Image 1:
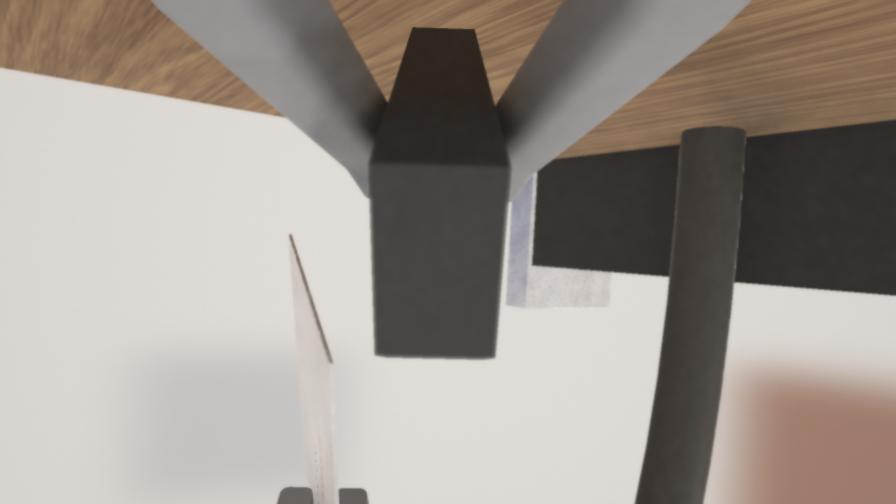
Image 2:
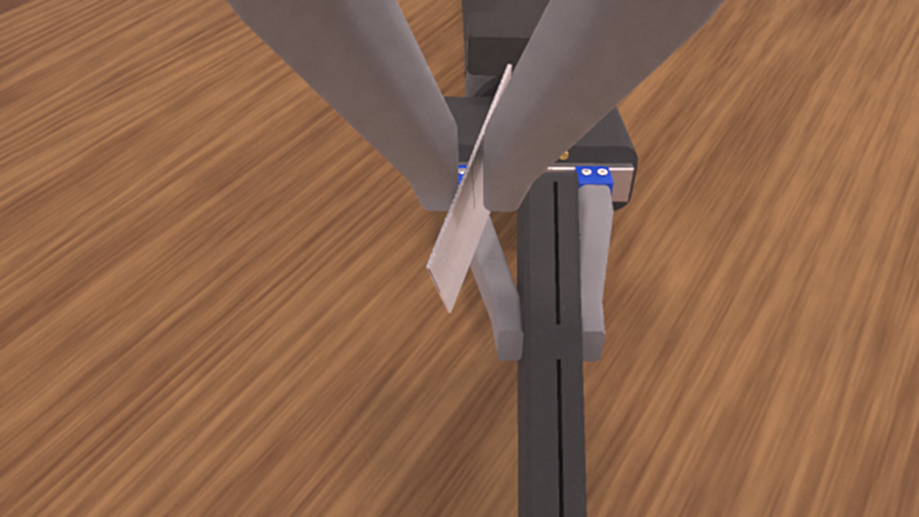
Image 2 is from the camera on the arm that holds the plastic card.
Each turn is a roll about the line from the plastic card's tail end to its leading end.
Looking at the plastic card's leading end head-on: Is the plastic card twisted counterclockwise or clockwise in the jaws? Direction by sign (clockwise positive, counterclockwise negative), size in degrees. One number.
-20.4

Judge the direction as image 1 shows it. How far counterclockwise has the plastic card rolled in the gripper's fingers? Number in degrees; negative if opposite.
20.4

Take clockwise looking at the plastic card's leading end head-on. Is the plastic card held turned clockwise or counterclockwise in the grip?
counterclockwise

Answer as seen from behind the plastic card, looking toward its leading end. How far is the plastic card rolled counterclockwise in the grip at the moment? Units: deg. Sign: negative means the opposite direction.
-20.4
